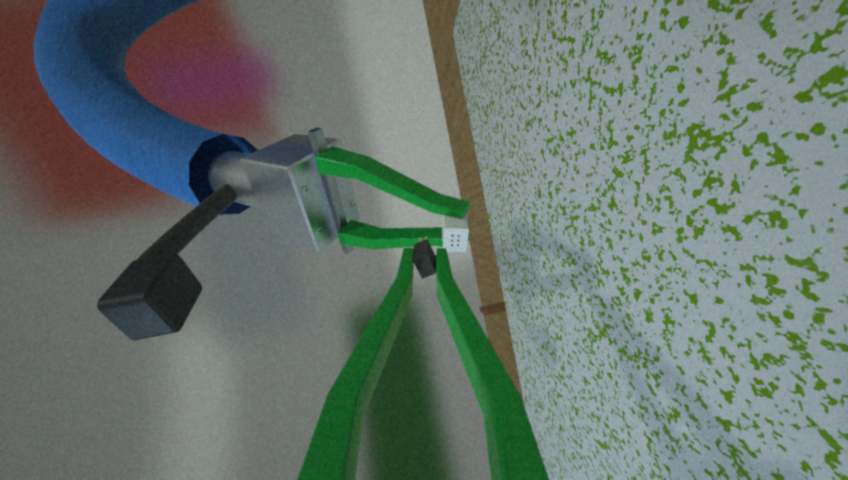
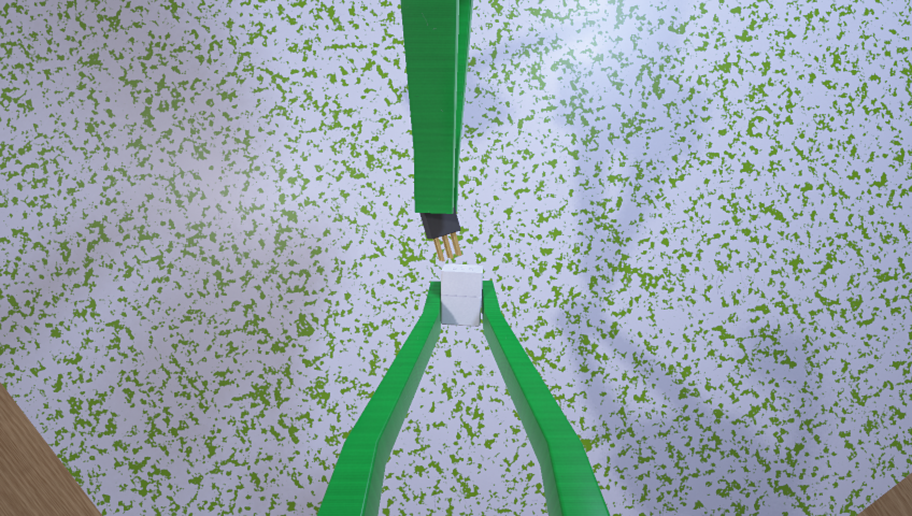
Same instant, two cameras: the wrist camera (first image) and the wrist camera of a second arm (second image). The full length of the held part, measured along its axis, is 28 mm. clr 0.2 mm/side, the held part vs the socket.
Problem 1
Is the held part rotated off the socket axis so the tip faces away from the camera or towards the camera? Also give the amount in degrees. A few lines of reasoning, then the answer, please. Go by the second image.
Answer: If it were straight, the held part would be seen about 78° from end-on
It's seen about 81° from end-on
Its tail end leans 81 - 78 = 3° away from the camera, so its tip points towards the camera
Answer: Towards, 3°

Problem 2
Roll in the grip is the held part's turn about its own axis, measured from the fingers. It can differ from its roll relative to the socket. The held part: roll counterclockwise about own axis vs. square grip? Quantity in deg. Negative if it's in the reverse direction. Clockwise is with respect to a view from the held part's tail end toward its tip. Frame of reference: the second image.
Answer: +25

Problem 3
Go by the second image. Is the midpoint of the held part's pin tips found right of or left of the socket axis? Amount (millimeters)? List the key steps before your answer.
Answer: Tip at (450, 258), socket at (462, 268)
Gap along the axis ≈ 7.9 mm
Pushed straight in, it lands at (450, 278)
Its miss has a component of 12.5 px left
Scale that way ≈ 2.44 px/mm
Offset = 12.5 / 2.44 = 5.1 mm
Answer: Left, 5.1 mm

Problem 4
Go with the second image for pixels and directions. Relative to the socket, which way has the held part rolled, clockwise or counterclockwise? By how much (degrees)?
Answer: Counterclockwise, 25°

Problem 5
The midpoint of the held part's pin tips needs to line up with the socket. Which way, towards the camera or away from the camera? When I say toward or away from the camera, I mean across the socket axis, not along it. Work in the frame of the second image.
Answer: Away
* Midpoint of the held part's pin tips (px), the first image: (425, 243)
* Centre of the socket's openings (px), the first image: (455, 240)
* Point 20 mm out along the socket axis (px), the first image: (457, 264)
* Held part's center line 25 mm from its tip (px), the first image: (424, 263)
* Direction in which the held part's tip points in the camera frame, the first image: [0.01, -0.38, 0.93]
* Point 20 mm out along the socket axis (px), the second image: (464, 222)
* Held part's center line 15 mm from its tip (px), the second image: (439, 220)
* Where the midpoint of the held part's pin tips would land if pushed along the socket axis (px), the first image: (425, 234)
